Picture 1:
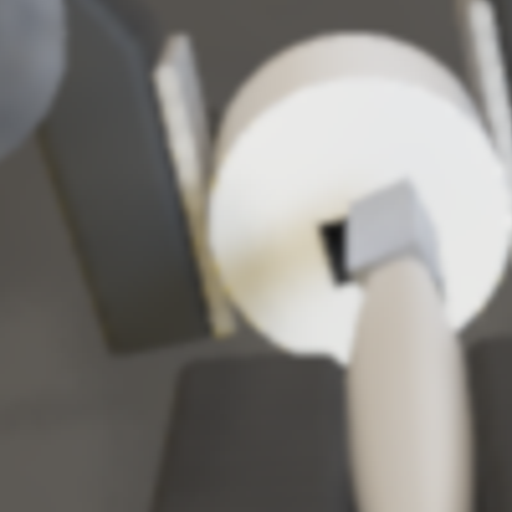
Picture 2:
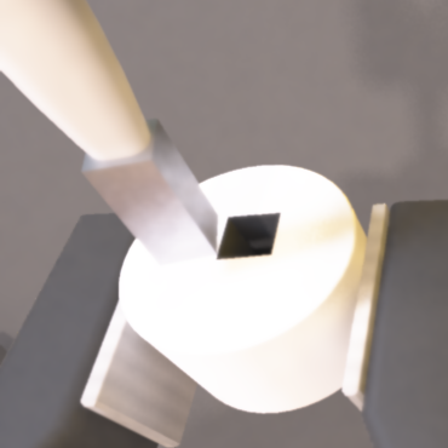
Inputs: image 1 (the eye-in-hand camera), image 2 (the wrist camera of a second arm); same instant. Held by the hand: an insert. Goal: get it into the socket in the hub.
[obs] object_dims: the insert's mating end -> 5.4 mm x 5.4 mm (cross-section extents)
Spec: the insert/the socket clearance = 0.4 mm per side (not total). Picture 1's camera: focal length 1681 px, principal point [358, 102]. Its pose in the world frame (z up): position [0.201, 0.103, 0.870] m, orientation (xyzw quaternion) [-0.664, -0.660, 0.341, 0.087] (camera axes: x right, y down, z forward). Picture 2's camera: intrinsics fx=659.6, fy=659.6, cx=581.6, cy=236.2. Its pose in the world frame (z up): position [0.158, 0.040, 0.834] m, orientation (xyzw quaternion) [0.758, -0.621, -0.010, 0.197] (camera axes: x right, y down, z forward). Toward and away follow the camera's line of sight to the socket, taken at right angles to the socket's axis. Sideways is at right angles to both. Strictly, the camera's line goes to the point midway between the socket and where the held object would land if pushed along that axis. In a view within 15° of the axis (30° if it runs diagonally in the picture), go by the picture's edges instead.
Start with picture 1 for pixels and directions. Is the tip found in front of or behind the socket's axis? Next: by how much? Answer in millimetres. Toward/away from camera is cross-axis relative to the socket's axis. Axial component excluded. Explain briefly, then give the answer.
Picture 1: tip at [393, 215], socket at [359, 247]
Picture 2: tip at [191, 241], socket at [249, 235]
Let g be the gap along the axis, d the offset away from picture 1's camera, and s the offset to the right in picture 1
s ≈ 3.2 mm
In picture 1 it looks -2.1 mm out along the axis: 0.35 g + 0.94 d - 0.03 s = -2.1
In picture 2 it looks 2.4 mm out along the axis: 0.7 g + 0.54 d + 0.46 s = 2.4
Solving: g = 4.2 mm, d = -3.7 mm
So: in front, 3.7 mm

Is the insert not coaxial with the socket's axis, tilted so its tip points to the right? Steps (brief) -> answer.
Tip at [393, 215]
30 mm back along its center line: [406, 387]
If it were straight, that would be at [427, 369]
The difference has a component of 23.9 px to the left
At about 15.59 px/mm, that's 23.9 / 15.59 = 1.5 mm
Its tail end leans asin(1.5 / 30) = 3° that way, so its tip points to the right
So: yes

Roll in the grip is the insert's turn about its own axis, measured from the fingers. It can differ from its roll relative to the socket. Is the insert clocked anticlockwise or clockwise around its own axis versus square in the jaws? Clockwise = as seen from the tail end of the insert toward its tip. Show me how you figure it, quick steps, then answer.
Across its tip, its midline runs from [363, 229] to [423, 201]
Square in the fingers, that would run from [359, 218] to [426, 213]
So it's rolled about 21° anticlockwise
So: anticlockwise

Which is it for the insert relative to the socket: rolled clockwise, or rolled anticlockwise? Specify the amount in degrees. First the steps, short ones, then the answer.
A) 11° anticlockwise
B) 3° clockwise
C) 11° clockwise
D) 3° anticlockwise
Across its tip, its midline runs from [363, 229] to [423, 201]
Matched to the socket, that would run from [360, 223] to [425, 207]
So it's rolled about 11° anticlockwise
So: A

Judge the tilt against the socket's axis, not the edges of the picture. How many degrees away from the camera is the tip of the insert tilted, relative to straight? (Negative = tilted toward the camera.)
-2°

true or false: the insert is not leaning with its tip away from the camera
true
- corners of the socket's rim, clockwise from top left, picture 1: [314, 223], [386, 204], [404, 271], [333, 290]
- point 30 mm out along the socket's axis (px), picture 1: [383, 402]
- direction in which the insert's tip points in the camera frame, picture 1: [-0.01, -0.30, 0.95]
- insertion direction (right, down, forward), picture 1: [-0.05, -0.26, 0.96]
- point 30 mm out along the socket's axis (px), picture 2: [79, 3]
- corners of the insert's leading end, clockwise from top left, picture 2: [165, 227], [219, 216], [217, 256], [160, 267]
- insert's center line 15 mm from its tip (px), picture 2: [114, 136]
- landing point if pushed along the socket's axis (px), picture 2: [210, 263]
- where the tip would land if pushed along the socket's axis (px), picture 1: [389, 199]
